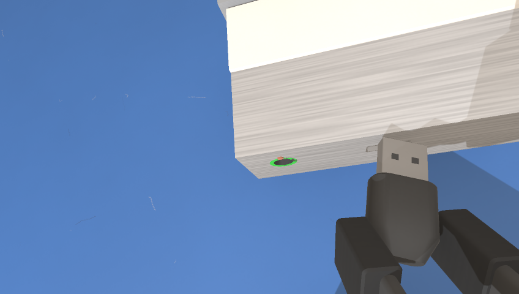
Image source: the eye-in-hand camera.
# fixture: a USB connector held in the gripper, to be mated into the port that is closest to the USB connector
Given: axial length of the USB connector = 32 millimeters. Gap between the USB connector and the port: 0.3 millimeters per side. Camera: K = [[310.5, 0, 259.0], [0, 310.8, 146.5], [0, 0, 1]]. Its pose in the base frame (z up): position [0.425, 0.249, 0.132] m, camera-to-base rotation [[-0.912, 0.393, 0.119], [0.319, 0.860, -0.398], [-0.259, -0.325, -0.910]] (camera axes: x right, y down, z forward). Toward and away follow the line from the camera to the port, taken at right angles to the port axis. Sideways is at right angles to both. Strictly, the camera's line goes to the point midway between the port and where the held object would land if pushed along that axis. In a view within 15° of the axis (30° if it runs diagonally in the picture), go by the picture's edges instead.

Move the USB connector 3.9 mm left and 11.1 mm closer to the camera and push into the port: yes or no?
No. That move goes the wrong way. Tilt the USB connector's tail end 11.8 degrees right and 15.4 degrees farther from the camera, pivoting on its tip. Roll it 15.5 degrees counterclockwise, as seen from its tail end. Shift the USB connector 3.9 mm left and 11.1 mm farther from the camera. Then push it straight in.
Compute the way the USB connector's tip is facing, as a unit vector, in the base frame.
[-0.48, -0.85, -0.22]
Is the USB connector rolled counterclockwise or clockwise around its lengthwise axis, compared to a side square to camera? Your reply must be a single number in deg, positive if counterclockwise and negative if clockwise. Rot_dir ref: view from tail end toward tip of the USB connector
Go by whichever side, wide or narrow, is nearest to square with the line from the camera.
-22.2
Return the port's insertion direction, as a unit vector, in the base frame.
[-0.26, -0.97, 0.00]
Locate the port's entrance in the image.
x=387, y=146
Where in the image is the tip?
x=401, y=144
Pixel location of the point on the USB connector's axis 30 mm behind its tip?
x=400, y=252
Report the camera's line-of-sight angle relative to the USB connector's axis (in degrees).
57.8 degrees
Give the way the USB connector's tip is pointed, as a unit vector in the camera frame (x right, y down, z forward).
[0.23, -0.85, 0.48]
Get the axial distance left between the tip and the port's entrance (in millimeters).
3.9 mm
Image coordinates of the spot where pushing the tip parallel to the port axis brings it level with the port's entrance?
x=398, y=132
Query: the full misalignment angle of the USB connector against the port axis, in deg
19.3 degrees
